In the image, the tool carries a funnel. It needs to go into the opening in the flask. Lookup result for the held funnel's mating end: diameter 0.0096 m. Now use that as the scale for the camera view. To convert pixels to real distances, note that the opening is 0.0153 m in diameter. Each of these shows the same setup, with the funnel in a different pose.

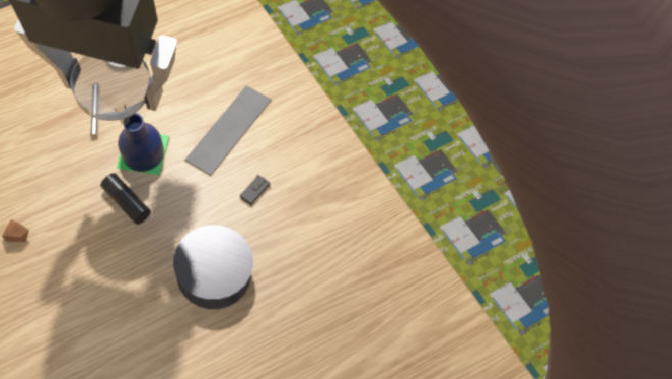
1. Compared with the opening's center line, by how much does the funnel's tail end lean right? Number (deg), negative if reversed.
0.0

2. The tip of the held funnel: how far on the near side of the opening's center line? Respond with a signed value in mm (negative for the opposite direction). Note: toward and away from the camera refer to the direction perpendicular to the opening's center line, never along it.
-3

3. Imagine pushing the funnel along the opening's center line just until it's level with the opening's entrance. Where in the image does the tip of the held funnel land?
x=124, y=121

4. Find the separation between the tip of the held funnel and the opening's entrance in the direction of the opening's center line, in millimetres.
1 mm

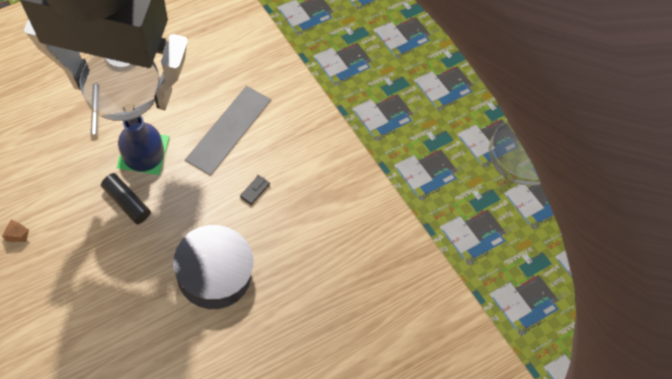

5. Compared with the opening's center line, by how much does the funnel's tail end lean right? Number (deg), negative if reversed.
0.0

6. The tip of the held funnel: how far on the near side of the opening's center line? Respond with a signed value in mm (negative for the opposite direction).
0

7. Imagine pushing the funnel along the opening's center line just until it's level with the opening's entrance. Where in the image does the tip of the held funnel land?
x=133, y=121

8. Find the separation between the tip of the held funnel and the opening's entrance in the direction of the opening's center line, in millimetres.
1 mm
